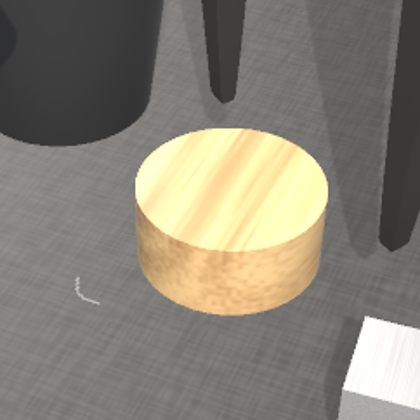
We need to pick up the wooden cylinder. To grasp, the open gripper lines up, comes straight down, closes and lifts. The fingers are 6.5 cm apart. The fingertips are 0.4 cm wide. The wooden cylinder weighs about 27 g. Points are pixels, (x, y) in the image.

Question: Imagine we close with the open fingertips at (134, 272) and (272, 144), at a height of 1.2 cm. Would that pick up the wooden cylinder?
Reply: Yes.
